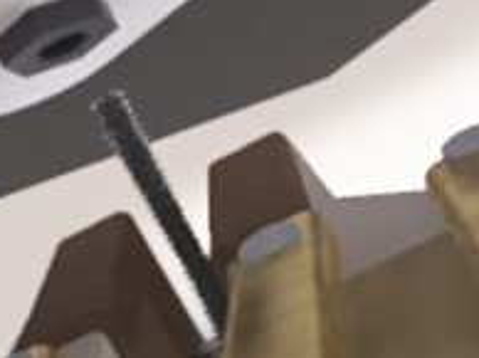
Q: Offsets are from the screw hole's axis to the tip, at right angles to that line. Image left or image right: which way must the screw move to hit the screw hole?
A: Image left

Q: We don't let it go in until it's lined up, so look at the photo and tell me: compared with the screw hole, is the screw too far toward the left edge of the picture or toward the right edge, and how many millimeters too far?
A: Toward the right edge, 1.6 mm

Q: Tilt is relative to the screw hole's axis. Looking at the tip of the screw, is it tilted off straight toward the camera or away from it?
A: Toward

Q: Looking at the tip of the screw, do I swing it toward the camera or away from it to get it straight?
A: Away

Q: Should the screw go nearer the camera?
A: Yes

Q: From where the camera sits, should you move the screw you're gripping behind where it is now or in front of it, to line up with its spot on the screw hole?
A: In front

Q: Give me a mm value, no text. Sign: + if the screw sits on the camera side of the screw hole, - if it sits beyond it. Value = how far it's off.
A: -3.9

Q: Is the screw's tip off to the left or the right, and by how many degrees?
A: The left, 3°

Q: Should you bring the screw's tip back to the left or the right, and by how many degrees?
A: The right, 3°

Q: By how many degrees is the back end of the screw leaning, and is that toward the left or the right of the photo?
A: 3°, toward the right.
